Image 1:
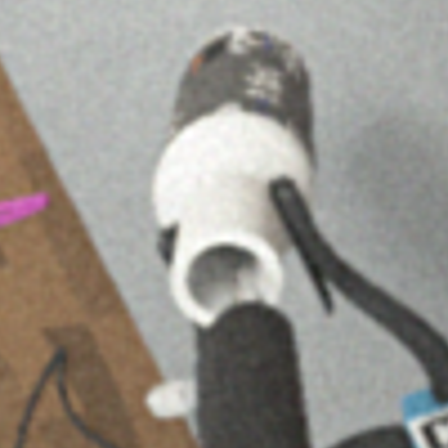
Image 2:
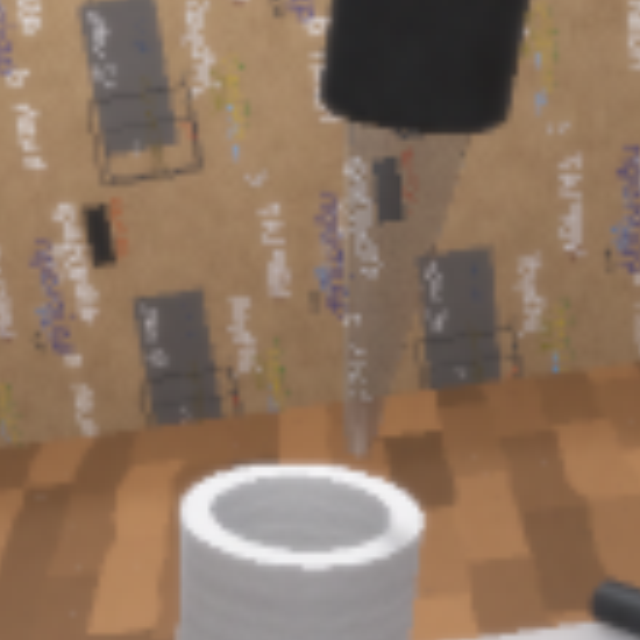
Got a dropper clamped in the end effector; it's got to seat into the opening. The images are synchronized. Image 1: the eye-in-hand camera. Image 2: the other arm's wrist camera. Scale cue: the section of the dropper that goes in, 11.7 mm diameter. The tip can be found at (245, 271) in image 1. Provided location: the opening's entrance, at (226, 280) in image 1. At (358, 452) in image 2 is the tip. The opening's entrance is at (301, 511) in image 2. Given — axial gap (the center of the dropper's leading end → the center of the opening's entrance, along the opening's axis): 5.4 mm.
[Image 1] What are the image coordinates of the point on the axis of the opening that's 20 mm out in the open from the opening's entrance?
(222, 323)
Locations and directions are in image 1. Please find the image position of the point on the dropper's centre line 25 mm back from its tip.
(248, 321)
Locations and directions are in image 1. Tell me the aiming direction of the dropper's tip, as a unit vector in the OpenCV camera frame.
[0.05, -0.49, 0.87]
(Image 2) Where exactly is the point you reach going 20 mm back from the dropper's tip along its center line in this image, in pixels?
(388, 259)
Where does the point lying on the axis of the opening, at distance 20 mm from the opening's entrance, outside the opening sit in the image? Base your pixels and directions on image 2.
(313, 323)
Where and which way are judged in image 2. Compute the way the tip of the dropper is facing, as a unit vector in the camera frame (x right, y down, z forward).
[-0.08, 0.89, 0.44]
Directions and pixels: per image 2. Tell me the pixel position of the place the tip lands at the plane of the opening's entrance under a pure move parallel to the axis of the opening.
(354, 500)
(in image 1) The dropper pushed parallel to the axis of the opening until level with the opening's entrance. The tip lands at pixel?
(245, 260)
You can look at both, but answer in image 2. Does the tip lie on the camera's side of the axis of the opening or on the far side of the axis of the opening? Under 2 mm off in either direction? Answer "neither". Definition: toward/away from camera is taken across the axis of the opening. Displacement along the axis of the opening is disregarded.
Far side
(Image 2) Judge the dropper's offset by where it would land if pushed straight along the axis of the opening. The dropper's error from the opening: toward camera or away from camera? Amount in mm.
Away from camera, 4 mm.
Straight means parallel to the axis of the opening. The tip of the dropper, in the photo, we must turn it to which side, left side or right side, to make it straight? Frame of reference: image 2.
right
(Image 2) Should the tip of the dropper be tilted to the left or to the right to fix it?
The tip should be tilted to the right.
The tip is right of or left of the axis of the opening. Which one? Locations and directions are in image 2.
Right
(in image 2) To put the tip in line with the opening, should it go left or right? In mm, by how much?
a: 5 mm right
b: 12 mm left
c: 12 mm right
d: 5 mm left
d
